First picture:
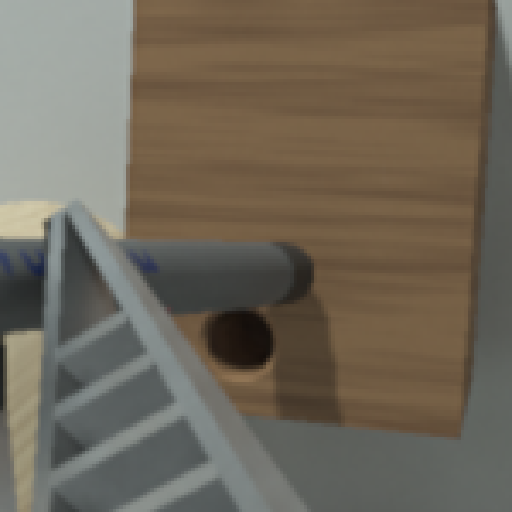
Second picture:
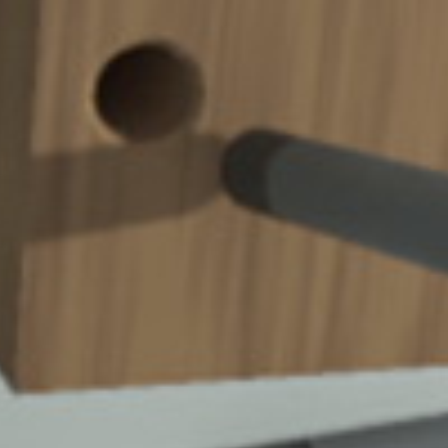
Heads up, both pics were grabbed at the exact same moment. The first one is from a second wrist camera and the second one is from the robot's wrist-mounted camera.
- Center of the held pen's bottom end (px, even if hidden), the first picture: (286, 273)
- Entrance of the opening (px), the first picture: (238, 342)
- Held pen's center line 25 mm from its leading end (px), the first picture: (228, 275)
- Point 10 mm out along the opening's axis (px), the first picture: (225, 352)
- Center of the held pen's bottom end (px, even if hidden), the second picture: (254, 168)
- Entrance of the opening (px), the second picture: (147, 95)
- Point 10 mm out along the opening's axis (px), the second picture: (179, 120)
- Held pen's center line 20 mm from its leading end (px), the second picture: (344, 194)
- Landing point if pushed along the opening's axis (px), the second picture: (247, 162)
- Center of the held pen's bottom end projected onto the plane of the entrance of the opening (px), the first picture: (289, 271)
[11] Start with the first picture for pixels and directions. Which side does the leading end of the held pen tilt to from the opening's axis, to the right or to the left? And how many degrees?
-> 8.5° right
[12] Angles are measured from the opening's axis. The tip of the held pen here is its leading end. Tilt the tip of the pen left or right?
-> Left
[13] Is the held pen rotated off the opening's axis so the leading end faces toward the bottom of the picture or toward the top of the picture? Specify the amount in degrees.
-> 4.6° down
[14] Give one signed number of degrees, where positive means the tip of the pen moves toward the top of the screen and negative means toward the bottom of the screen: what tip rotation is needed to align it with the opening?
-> 4.6
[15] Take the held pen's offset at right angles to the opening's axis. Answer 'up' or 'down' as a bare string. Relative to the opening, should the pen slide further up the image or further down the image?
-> down
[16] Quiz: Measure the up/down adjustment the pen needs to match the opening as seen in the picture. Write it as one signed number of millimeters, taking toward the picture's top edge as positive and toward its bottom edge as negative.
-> -11.5 mm
